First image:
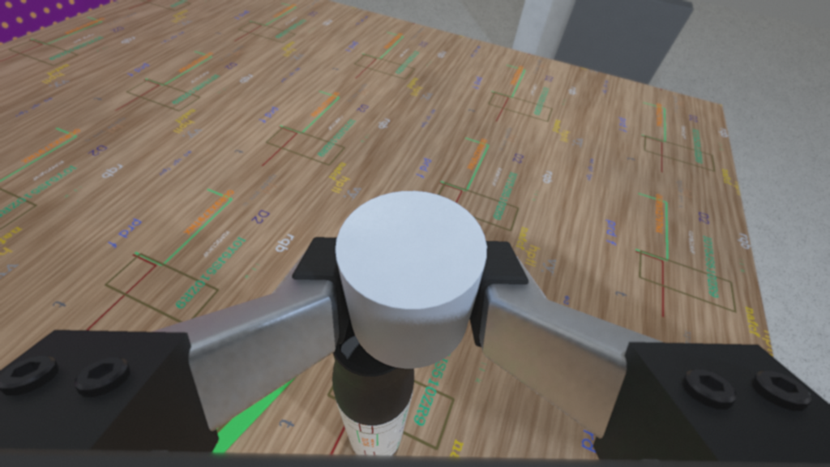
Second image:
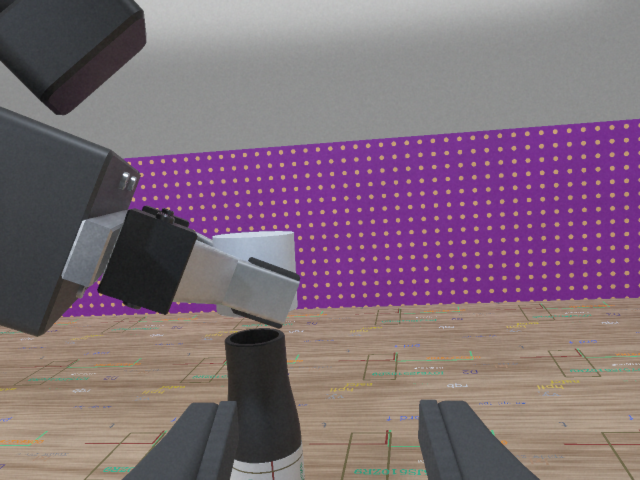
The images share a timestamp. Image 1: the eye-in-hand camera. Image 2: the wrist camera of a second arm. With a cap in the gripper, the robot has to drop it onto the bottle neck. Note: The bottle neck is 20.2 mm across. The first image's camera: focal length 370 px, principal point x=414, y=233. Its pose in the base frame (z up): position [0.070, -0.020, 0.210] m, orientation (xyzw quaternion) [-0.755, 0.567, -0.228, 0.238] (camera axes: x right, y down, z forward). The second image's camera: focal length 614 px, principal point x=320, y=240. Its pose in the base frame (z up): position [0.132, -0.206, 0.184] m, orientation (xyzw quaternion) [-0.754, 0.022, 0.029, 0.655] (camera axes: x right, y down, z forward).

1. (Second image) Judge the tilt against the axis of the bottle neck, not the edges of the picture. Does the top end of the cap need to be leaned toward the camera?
Yes

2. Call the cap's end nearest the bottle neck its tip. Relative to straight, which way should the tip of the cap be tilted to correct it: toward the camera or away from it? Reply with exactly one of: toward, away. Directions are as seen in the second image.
away

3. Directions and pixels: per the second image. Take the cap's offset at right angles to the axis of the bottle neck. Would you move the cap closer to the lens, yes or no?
No

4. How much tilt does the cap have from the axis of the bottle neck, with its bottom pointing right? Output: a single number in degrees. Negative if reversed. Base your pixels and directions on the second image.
-2

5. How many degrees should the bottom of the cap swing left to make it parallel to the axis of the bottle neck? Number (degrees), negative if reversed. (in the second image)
-2
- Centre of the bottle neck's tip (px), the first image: x=372, y=333
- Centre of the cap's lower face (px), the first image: x=409, y=311
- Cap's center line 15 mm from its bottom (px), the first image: x=410, y=272
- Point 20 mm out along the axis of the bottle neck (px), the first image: x=370, y=292
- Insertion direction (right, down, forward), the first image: [-0.07, 0.62, 0.78]
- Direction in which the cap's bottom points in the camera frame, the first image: [-0.02, 0.65, 0.76]
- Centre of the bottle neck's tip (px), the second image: x=254, y=336
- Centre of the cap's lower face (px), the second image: x=257, y=309
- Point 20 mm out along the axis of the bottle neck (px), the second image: x=249, y=278
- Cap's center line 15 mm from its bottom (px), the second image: x=254, y=262
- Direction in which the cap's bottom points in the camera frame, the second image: [0.05, 1.00, 0.08]
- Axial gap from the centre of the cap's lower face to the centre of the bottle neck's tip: 11 mm
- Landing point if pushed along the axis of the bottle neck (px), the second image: x=260, y=343
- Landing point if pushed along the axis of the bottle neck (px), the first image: x=407, y=331
